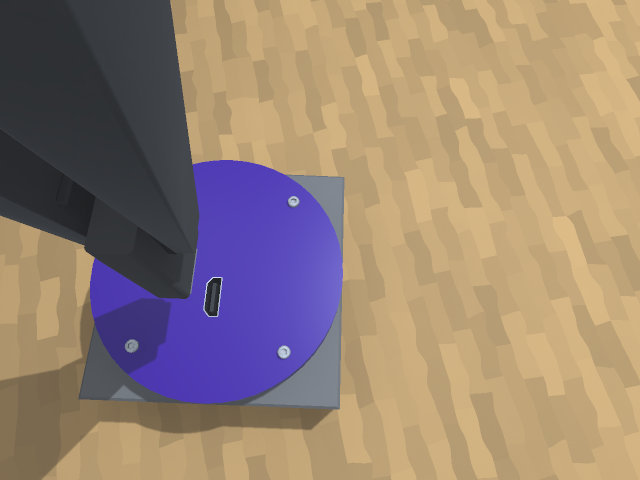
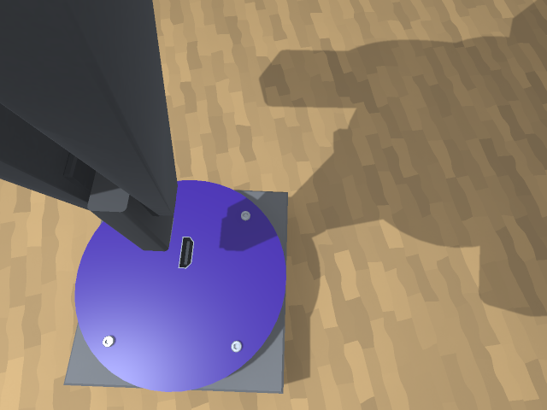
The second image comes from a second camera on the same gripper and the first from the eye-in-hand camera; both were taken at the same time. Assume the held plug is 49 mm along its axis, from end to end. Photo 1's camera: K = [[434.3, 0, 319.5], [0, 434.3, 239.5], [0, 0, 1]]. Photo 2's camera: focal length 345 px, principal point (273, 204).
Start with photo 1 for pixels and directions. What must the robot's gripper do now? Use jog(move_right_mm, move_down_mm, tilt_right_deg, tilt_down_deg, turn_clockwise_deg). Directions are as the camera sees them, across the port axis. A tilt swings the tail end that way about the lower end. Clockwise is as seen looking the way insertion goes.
jog(0.0, -0.1, 0, 0, 0)
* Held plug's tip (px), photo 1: (187, 271)
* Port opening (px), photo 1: (212, 296)
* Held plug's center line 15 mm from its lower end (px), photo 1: (171, 256)
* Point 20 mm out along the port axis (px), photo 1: (199, 283)
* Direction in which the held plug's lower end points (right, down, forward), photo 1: [-0.01, 0.34, 0.94]
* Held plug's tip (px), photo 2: (166, 230)
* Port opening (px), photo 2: (186, 252)
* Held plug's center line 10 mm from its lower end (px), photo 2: (158, 221)
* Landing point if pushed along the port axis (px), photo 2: (186, 252)
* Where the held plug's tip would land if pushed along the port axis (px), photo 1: (212, 296)
